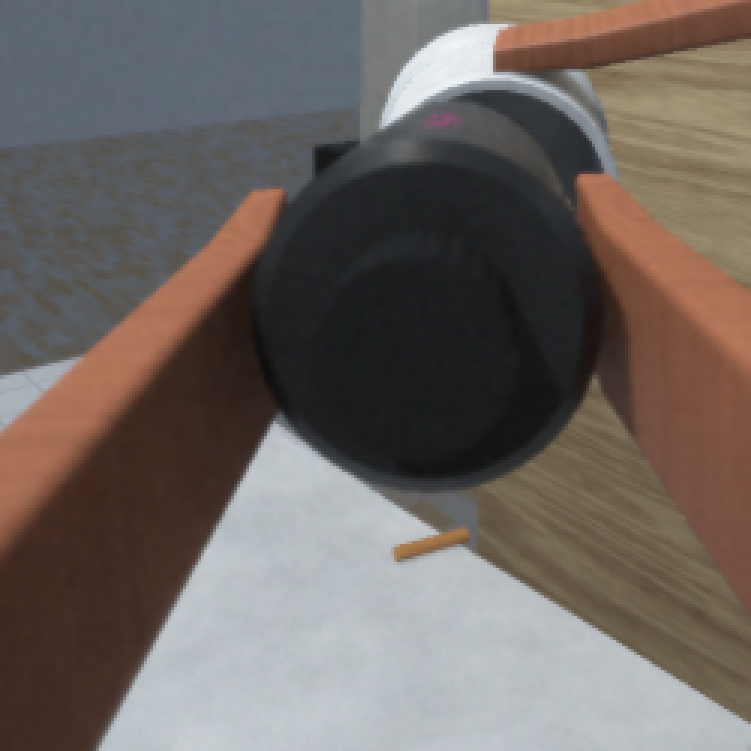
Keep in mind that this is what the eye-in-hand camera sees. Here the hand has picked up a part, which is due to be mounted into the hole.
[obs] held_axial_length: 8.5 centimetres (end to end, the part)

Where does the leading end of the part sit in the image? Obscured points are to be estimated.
(456, 202)
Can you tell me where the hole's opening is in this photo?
(494, 200)
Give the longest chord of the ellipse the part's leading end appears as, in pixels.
181 px
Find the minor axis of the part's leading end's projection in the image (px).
178 px
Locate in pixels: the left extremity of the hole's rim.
(381, 196)
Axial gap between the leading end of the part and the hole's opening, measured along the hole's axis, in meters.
0.0080 m
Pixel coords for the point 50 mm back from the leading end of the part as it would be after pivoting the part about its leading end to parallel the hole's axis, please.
(444, 350)
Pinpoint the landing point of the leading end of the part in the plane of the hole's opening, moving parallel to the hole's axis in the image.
(457, 186)
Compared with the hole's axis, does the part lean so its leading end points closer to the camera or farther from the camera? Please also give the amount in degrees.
farther, 11.1°
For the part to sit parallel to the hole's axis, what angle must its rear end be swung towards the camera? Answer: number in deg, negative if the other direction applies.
-11.1
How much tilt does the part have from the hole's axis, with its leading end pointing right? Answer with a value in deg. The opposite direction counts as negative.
+1.0
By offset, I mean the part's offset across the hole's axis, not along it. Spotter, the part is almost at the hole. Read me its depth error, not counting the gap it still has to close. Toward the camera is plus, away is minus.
+2.3 mm
